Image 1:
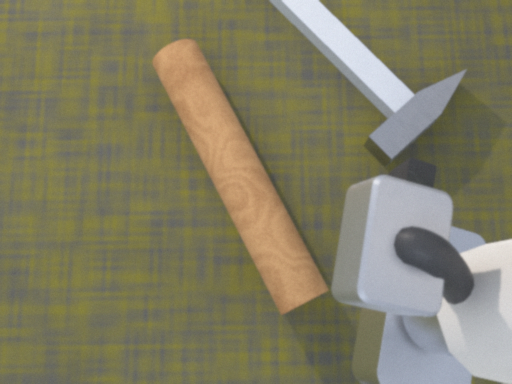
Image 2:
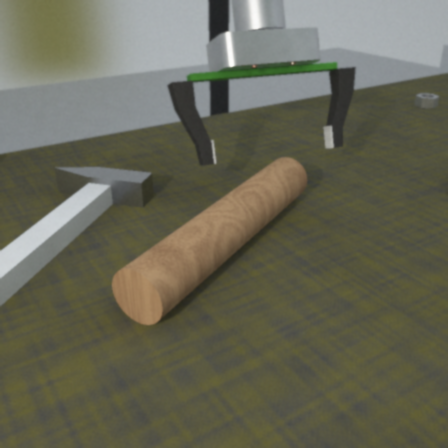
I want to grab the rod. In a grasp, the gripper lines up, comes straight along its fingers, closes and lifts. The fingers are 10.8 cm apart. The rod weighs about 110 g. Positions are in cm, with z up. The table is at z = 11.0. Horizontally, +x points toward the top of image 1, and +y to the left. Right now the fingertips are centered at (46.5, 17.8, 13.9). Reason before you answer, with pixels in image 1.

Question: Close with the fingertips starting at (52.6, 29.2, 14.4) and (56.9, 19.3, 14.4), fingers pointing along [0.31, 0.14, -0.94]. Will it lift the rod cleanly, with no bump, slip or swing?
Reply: Open fingertips: (164, 208) and (315, 144)
Their height above the table: 3.4 cm
Way in: clear.
The fingers overlap it by 0.3 cm from their tips.
They meet a corner or a slope.
That's too steep for friction to hold.
Answer: No.
